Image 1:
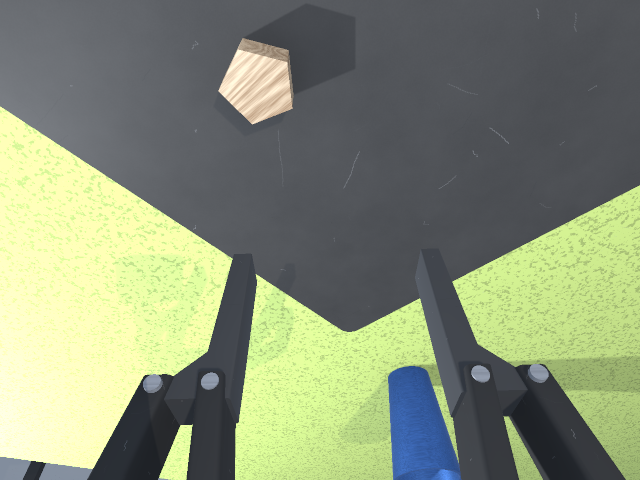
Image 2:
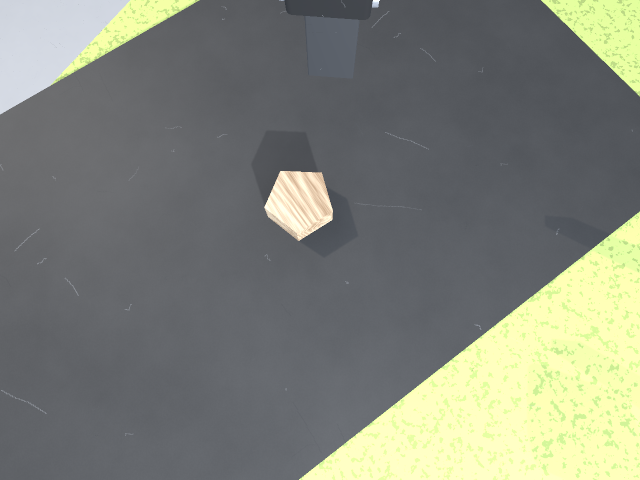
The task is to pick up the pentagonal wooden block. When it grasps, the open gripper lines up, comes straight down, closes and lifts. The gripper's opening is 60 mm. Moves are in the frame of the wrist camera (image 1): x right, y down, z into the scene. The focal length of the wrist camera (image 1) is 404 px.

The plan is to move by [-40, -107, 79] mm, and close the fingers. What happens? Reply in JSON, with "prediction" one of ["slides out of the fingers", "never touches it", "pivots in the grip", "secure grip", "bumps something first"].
{"prediction": "secure grip"}
